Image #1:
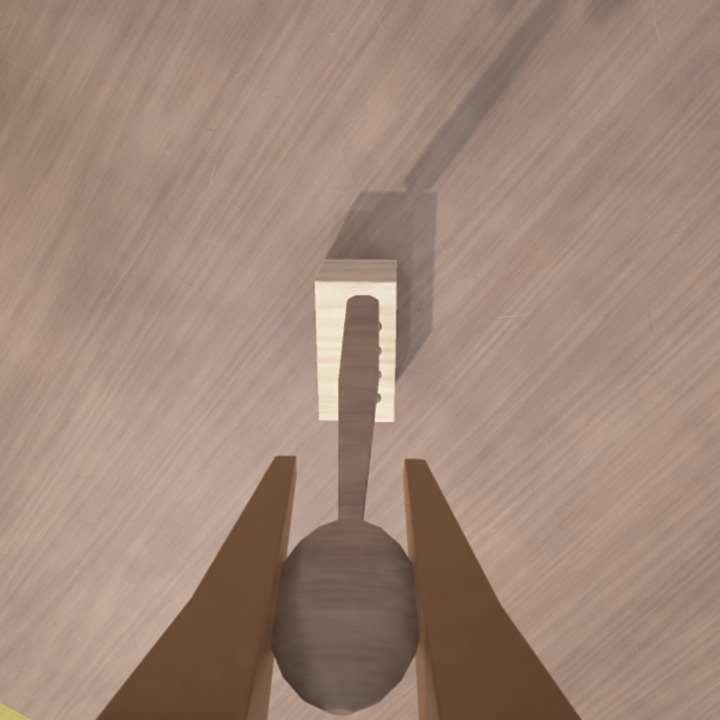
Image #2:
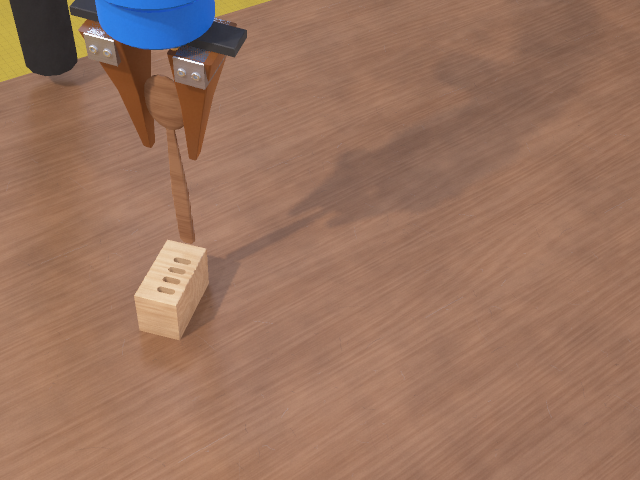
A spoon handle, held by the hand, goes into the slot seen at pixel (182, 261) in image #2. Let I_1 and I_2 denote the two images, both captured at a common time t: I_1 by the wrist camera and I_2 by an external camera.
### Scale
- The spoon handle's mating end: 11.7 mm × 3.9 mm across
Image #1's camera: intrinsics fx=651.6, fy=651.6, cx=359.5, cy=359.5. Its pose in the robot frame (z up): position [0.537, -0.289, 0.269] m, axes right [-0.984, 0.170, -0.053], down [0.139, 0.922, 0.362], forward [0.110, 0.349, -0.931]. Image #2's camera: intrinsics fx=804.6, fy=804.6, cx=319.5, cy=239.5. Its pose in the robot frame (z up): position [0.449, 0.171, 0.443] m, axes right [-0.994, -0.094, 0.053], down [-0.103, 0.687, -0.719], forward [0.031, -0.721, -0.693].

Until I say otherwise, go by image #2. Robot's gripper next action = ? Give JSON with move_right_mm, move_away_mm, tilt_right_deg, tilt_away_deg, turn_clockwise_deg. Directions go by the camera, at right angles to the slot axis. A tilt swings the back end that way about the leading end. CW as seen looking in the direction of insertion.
{"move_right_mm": -5.2, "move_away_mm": -11.8, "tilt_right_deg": 3, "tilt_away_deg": 9, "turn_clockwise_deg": -1}

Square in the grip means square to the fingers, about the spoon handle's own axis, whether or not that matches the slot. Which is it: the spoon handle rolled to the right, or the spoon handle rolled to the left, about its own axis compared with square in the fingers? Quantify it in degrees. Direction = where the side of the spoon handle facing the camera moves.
1 degree right
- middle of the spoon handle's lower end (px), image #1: (363, 298)
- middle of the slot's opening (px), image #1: (365, 326)
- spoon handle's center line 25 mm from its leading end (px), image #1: (361, 330)
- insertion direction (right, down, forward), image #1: [0.05, -0.36, 0.93]
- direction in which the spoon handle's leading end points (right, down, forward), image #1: [0.03, -0.50, 0.86]
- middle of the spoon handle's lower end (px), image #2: (188, 241)
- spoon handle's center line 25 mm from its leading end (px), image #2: (184, 219)
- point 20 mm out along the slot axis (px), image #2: (180, 240)
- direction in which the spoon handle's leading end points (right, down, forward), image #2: [-0.04, 0.60, 0.80]
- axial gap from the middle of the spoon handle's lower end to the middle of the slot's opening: 6.8 mm
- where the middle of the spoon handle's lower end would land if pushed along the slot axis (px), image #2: (188, 248)
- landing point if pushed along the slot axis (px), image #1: (364, 292)
